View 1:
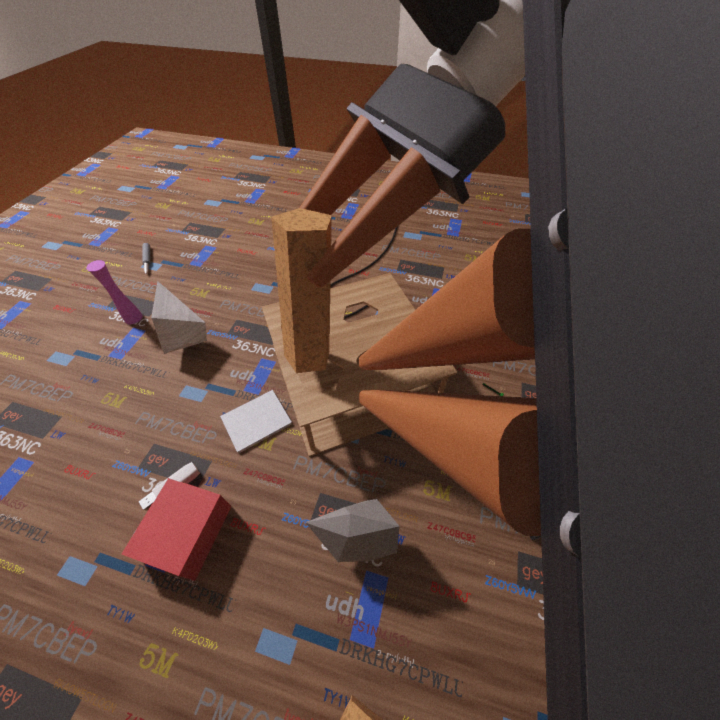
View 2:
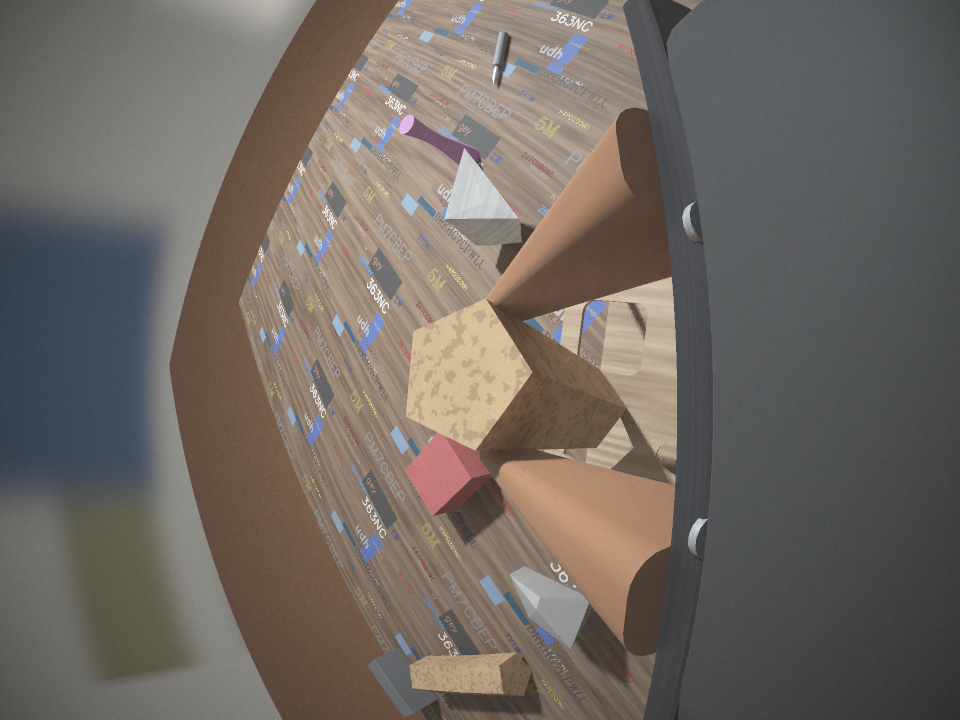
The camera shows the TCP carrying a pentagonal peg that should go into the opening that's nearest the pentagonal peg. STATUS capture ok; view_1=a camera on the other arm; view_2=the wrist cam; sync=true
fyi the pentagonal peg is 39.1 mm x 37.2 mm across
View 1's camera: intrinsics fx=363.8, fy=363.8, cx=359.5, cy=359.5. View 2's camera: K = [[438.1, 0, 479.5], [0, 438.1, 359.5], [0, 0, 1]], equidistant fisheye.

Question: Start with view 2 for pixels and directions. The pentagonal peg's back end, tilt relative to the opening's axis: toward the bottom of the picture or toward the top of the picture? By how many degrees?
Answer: 5° up

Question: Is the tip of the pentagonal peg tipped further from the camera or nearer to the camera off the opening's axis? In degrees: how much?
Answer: 11° further

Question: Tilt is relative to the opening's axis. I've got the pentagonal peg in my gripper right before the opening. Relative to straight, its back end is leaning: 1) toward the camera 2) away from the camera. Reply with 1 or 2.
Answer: 1

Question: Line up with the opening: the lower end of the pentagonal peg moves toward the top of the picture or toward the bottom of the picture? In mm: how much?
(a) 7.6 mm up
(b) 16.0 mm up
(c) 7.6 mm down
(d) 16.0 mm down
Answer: d

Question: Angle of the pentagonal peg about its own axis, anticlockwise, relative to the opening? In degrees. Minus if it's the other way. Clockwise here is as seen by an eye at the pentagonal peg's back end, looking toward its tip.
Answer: +10

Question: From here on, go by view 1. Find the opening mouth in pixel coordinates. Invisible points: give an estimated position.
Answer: (320, 374)

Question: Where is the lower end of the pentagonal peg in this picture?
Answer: (308, 358)

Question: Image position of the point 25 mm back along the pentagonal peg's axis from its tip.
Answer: (307, 335)

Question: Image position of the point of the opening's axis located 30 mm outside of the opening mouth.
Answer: (316, 352)

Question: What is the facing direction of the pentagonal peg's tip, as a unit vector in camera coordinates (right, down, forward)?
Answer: [-0.07, 0.74, 0.67]

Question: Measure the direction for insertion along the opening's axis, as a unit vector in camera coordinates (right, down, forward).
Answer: [0.00, 0.60, 0.80]

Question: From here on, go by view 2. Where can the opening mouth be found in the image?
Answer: (595, 438)

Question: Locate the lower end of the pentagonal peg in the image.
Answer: (586, 408)

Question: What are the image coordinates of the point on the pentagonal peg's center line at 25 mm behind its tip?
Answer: (571, 404)

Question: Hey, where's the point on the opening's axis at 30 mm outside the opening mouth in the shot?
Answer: (568, 445)

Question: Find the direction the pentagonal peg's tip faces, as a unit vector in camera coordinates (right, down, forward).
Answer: [0.50, 0.18, 0.85]

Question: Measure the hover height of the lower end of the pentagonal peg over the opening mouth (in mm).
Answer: 6.0

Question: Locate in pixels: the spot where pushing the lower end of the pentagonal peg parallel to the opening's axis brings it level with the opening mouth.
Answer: (591, 407)

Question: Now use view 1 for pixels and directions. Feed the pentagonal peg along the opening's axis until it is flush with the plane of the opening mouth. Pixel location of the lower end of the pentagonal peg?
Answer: (308, 362)
